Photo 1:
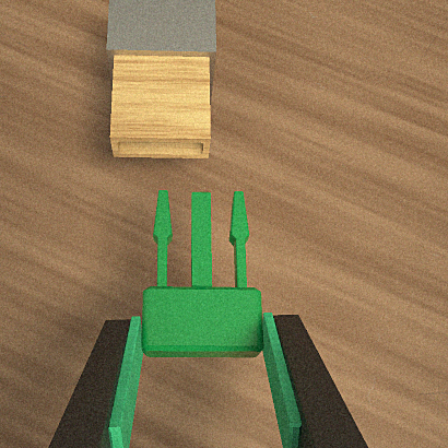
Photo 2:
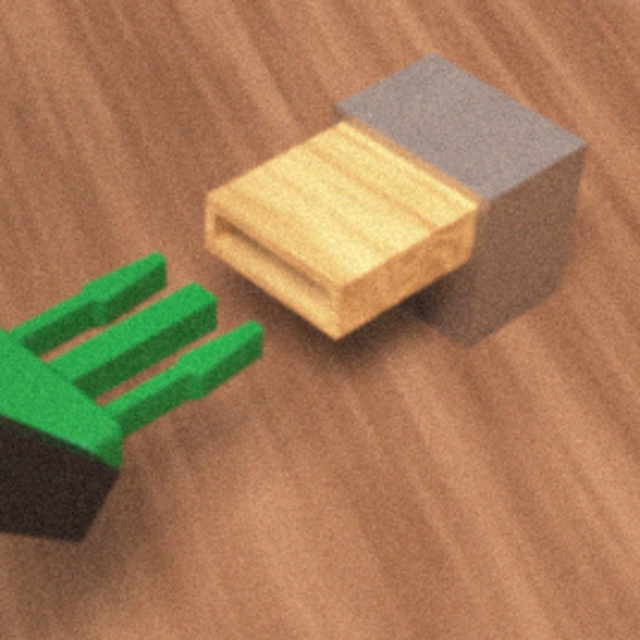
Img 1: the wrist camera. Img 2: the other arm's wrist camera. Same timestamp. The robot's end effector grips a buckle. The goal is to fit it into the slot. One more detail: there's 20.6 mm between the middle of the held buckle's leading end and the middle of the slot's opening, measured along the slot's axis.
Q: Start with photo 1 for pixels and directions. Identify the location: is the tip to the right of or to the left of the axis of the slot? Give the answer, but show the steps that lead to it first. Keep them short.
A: Tip at (200, 196), slot at (160, 148)
Gap along the axis ≈ 20.6 mm
Pushed straight in, it lands at (199, 123)
Its miss has a component of 38.9 px to the right
Scale that way ≈ 3.84 px/mm
Offset = 38.9 / 3.84 = 10.1 mm
Answer: right

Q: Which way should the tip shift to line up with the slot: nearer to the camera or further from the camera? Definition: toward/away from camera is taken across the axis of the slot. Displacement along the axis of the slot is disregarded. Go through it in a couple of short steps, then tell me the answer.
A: Photo 1: tip at (200, 196), slot at (160, 148)
Photo 2: tip at (208, 303), slot at (270, 266)
Let g be the gap along the axis, d the offset away from photo 1's camera, and s the offset to the right in photo 1
s ≈ 10.1 mm
In photo 1 it looks 10.6 mm out along the axis: 0.82 g + 0.57 d - 0.02 s = 10.6
In photo 2 it looks 0.2 mm across the axis (down is positive): 0.68 d + 0.73 s = 0.2
Solving: g = 20.5 mm, d = -10.5 mm
Answer: further

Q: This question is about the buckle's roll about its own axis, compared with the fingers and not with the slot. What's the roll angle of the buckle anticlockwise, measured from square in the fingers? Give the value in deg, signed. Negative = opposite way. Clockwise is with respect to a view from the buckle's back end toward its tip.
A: -4

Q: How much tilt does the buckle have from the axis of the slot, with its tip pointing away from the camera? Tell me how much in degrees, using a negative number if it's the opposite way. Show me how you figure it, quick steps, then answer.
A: Tip at (200, 196)
30 mm back along its center line: (201, 315)
If it were straight, that would be at (201, 315)
The difference has a component of 0.3 px nearer to the camera
At about 1.34 px/mm, that's 0.3 / 1.34 = 0.2 mm
Its back end leans asin(0.2 / 30) = 0° that way
Answer: 0
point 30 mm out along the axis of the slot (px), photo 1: (159, 250)
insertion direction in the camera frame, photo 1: [0.00, -0.96, 0.30]
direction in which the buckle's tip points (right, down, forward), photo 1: [0.00, -0.95, 0.30]
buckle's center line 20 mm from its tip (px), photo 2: (84, 373)
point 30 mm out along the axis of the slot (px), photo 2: (101, 362)
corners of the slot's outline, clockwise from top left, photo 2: (214, 211), (330, 291), (328, 323), (213, 243)
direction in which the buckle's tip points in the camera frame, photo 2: [0.74, -0.51, 0.44]
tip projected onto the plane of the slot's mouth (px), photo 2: (326, 236)
